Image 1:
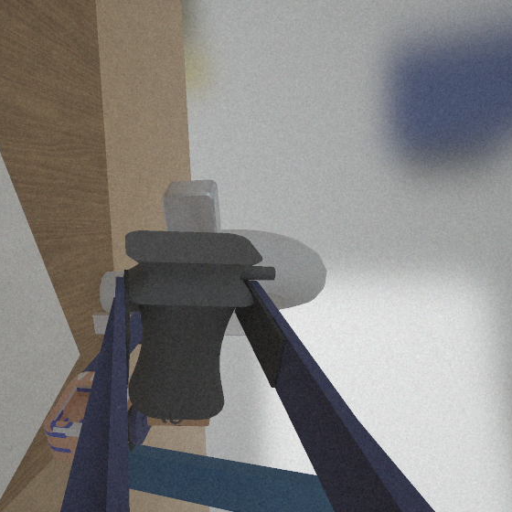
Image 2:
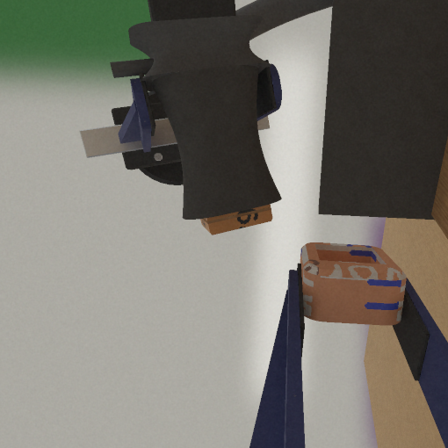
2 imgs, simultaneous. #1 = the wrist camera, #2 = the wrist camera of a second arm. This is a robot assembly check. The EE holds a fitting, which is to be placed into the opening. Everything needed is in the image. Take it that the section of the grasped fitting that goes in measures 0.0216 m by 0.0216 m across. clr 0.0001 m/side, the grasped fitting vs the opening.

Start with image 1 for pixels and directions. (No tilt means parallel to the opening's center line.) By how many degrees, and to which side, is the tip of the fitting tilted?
12° to the left

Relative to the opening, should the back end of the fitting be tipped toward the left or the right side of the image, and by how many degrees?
Toward the left side, 12 degrees

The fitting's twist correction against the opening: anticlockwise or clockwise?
The twist correction is clockwise.

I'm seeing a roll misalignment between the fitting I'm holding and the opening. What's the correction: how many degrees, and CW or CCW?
19° CW

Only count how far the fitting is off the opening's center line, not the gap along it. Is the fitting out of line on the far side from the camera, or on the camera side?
On the camera side, 23 mm.

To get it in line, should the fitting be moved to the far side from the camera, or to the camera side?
To the far side from the camera, 23 mm.

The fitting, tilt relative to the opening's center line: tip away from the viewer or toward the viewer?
Away

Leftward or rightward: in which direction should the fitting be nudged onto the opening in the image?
Leftward

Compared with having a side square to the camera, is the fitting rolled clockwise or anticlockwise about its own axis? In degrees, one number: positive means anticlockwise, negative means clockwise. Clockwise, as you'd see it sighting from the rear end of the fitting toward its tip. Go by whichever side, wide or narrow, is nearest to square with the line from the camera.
11

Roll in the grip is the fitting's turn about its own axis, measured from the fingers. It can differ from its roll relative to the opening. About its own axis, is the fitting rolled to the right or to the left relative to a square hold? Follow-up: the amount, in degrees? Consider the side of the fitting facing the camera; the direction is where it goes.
0°

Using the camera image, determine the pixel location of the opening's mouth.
(87, 403)

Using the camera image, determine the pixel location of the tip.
(174, 404)

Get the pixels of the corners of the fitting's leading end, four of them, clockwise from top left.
(145, 384), (196, 385), (206, 426), (148, 425)

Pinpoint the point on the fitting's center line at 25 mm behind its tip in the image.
(180, 348)

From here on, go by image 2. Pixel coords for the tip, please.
(236, 224)

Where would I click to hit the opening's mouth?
(347, 253)

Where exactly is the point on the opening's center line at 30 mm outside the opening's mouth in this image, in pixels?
(356, 167)

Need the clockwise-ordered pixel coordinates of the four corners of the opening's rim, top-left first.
(314, 244), (372, 247), (386, 264), (319, 260)

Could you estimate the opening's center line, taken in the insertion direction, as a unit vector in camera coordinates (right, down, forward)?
[-0.07, 0.98, 0.20]

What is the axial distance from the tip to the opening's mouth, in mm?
7

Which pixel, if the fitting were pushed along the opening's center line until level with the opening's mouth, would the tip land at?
(235, 243)

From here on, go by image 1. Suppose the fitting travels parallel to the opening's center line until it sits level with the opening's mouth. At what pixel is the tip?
(177, 419)

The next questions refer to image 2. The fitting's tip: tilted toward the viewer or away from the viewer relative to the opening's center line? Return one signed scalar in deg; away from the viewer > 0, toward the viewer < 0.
1

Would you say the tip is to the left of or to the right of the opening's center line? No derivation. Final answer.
Left

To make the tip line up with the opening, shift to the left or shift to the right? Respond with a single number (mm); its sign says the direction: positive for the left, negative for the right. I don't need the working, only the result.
-40
